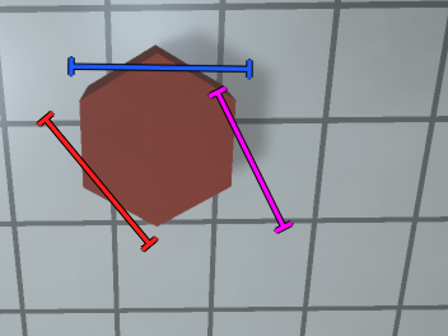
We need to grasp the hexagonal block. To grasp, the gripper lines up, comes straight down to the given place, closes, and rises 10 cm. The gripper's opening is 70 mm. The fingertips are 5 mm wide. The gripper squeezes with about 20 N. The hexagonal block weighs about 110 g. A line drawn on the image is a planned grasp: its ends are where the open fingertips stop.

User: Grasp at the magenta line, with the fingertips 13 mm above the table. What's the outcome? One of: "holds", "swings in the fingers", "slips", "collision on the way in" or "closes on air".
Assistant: collision on the way in
